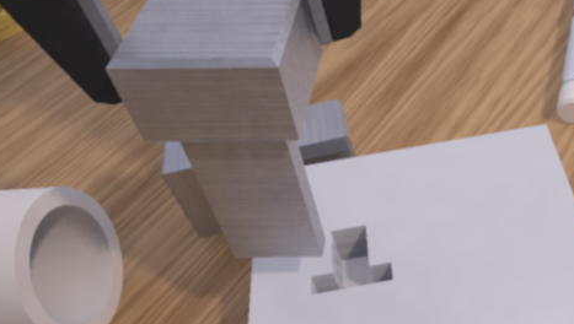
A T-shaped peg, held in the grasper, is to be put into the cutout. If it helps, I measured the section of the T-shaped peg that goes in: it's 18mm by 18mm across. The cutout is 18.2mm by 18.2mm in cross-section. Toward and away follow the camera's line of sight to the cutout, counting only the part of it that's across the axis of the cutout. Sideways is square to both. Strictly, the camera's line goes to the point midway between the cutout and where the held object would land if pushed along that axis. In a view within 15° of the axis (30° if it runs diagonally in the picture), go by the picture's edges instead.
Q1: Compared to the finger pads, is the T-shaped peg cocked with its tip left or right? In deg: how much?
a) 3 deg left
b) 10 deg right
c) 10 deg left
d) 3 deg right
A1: a
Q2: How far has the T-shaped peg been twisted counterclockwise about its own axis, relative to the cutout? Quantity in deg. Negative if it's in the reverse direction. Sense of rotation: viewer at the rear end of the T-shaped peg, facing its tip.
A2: -10
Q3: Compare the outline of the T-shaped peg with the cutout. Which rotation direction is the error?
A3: Clockwise
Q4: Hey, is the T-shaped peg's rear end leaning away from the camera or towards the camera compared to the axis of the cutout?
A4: Towards
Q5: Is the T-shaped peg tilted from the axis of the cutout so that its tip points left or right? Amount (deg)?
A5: Left, 3 deg
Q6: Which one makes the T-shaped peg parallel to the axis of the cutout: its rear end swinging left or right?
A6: Left
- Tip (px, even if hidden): (287, 228)
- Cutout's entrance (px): (350, 256)
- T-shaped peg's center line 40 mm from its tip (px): (230, 67)
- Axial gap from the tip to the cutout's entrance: 0.0115 m
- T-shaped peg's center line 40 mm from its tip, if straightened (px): (215, 67)
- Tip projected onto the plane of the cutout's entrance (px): (303, 262)
